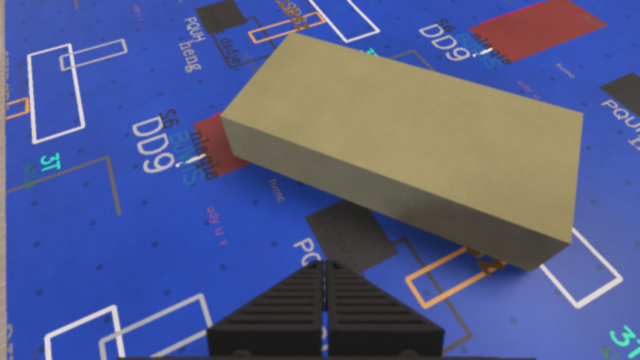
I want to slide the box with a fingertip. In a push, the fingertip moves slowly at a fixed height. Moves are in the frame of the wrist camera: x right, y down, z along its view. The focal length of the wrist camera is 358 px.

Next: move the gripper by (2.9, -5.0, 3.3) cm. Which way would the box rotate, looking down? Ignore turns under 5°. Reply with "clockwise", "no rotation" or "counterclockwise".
no rotation

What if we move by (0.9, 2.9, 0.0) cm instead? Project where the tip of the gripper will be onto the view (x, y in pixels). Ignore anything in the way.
(351, 349)

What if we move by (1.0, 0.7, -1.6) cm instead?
(356, 303)

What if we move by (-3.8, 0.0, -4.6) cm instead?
(157, 316)

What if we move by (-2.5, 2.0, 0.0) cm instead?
(254, 322)
